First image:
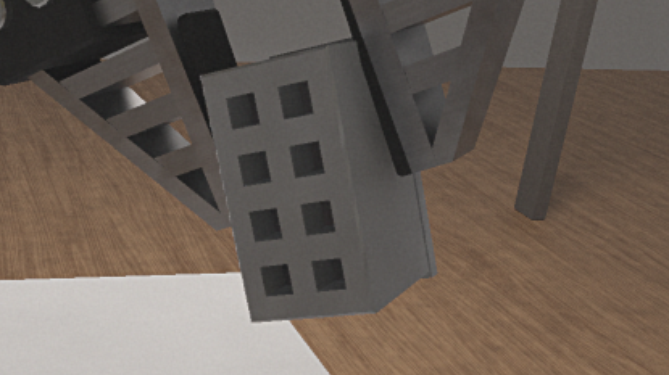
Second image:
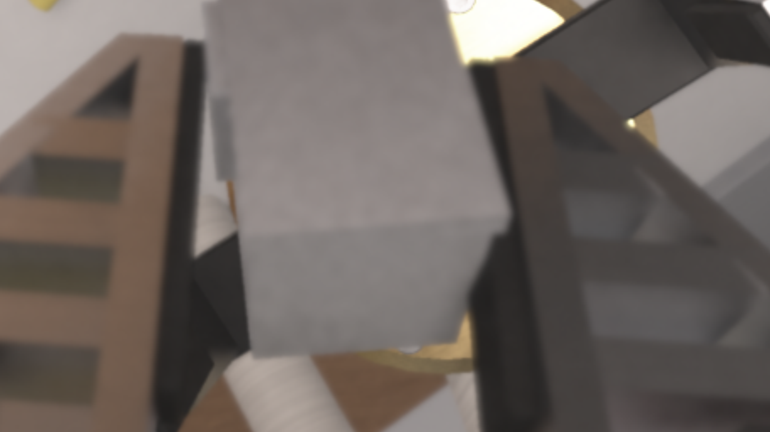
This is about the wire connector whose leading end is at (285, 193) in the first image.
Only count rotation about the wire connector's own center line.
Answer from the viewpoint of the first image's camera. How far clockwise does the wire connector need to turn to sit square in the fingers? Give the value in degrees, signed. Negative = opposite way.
-7.6

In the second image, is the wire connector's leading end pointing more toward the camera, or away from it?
away
